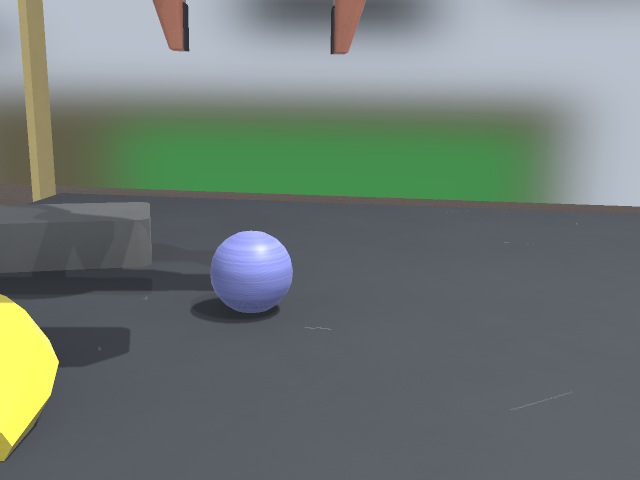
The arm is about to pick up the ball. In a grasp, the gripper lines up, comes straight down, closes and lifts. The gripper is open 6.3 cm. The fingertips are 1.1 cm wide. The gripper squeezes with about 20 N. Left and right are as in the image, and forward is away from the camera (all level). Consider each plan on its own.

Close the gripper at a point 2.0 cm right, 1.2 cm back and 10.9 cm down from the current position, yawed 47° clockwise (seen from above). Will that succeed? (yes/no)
no

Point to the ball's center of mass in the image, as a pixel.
(251, 271)

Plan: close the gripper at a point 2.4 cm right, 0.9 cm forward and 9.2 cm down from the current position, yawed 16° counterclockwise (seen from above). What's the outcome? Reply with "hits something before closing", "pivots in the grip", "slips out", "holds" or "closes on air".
hits something before closing

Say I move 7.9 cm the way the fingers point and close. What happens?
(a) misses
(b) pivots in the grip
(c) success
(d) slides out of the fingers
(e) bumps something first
a
